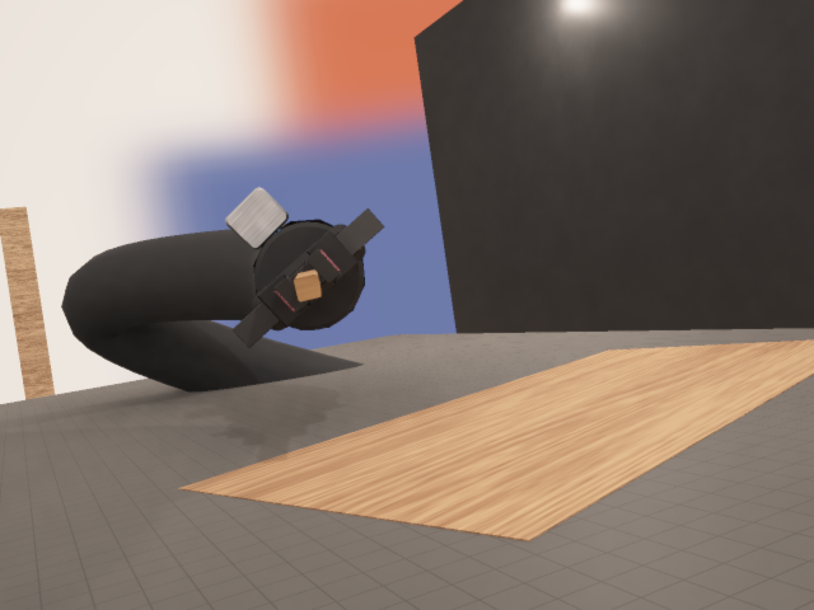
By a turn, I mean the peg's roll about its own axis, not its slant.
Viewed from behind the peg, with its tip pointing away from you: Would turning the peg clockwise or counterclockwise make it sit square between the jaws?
clockwise
